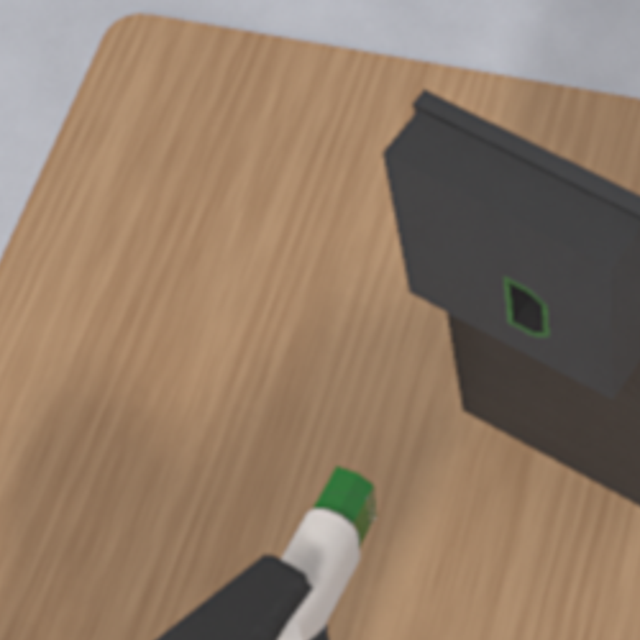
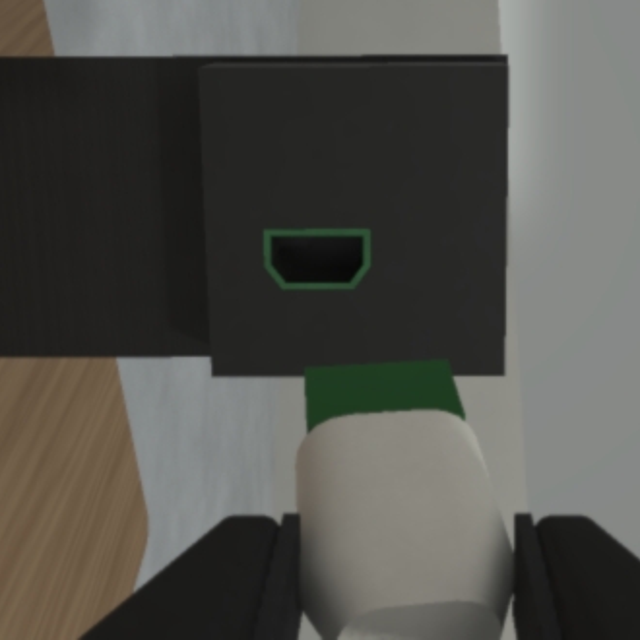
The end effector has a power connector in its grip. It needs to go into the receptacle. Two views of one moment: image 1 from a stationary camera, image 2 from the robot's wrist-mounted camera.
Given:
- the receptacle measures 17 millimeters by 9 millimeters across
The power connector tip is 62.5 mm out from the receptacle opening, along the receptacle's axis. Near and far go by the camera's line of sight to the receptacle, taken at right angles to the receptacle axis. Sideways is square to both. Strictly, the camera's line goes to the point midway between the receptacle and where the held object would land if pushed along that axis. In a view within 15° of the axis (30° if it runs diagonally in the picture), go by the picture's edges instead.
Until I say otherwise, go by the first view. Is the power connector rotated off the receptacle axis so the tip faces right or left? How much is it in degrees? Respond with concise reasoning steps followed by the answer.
Tip at (357, 493)
20 mm back along its center line: (315, 569)
If it were straight, that would be at (300, 568)
The difference has a component of 12.6 px right
At about 4.98 px/mm, that's 12.6 / 4.98 = 2.5 mm
Its tail end leans asin(2.5 / 20) = 7° that way, so its tip points left
Answer: left, 7 degrees
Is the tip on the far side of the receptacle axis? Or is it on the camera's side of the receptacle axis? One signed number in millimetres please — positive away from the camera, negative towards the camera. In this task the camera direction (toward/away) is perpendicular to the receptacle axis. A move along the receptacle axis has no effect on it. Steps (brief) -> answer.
The first view: tip at (357, 493), receptacle at (527, 310)
The second view: tip at (376, 393), receptacle at (317, 259)
Let g be the gap along the axis, d the offset away from the first view's camera, and s the offset to the right in the first view
s ≈ -5.6 mm
In the first view it looks 51.3 mm out along the axis: 0.9 g + 0.43 d = 51.3
In the second view it looks 11.7 mm across the axis (right is positive): -1.0 d - 0.01 s = 11.7
Solving: g = 62.6 mm, d = -11.6 mm
Answer: -11.6
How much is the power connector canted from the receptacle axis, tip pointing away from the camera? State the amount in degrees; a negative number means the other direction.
11
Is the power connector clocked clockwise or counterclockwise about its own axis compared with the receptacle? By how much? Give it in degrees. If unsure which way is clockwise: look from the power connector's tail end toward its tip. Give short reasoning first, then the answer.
Across its tip, its midline runs from (339, 486) to (376, 499)
Matched to the receptacle, that would run from (339, 486) to (376, 499)
So it's rolled about 0°
Answer: 0 degrees
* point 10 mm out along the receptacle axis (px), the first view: (503, 342)
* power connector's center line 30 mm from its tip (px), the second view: (411, 596)
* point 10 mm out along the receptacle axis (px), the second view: (311, 274)
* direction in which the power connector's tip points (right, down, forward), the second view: [-0.13, -0.35, 0.93]
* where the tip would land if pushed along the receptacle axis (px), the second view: (387, 254)
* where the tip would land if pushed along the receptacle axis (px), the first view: (520, 277)
